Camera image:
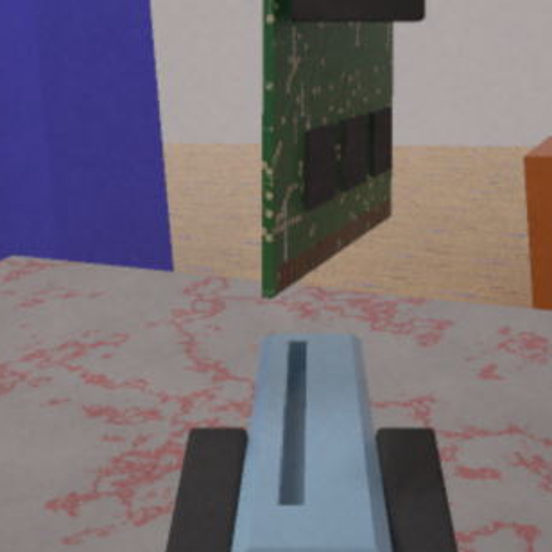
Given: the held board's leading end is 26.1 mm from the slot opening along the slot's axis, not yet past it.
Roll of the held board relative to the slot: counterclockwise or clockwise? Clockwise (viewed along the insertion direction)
clockwise

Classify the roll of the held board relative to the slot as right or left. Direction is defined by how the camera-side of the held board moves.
left

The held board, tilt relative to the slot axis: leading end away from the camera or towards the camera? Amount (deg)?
1 degree towards

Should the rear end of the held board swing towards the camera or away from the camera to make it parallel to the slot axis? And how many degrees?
1 degree towards
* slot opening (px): (295, 406)
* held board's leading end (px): (337, 250)
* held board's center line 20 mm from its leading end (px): (338, 128)
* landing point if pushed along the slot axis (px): (337, 405)
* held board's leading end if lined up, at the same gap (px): (295, 251)
